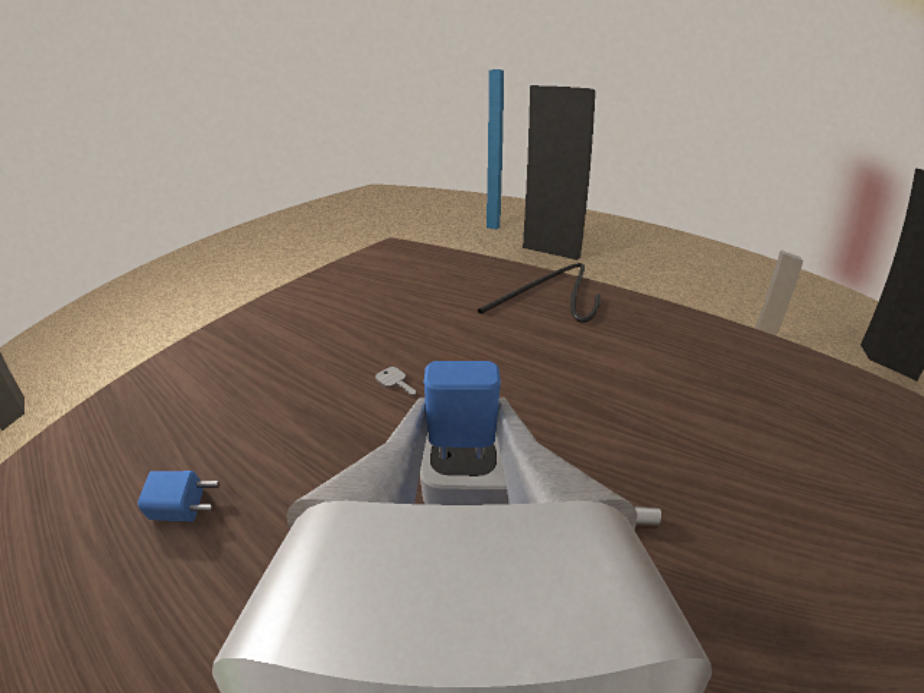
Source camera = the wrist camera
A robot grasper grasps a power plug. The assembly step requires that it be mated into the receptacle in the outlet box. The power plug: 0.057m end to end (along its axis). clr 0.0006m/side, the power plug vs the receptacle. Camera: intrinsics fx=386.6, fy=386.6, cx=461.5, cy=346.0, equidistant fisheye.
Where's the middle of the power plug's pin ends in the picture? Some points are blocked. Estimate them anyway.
(461, 456)

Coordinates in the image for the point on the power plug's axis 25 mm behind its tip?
(461, 424)

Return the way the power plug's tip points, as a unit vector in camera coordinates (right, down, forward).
[-0.01, 0.83, 0.56]

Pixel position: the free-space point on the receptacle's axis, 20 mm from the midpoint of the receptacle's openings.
(463, 430)

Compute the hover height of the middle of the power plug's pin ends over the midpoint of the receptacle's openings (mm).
12.1

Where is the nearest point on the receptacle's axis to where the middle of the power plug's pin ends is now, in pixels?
(463, 440)

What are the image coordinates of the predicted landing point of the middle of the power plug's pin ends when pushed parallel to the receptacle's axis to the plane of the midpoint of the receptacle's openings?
(461, 470)

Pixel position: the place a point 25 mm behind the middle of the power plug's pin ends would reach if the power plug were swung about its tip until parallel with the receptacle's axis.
(461, 423)

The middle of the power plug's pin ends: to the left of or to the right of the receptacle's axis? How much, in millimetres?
1.0 mm left

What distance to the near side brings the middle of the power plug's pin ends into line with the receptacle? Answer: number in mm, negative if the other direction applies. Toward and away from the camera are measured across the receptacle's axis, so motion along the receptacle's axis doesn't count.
-11.5

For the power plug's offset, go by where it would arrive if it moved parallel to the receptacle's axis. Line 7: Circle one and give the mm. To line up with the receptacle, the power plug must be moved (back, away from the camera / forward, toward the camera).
Back, away from the camera, 11.5 mm

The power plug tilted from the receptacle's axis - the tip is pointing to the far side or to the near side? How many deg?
1° to the far side

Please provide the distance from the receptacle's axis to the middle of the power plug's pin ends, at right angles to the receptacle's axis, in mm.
11.6

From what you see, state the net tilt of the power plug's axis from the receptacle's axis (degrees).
1
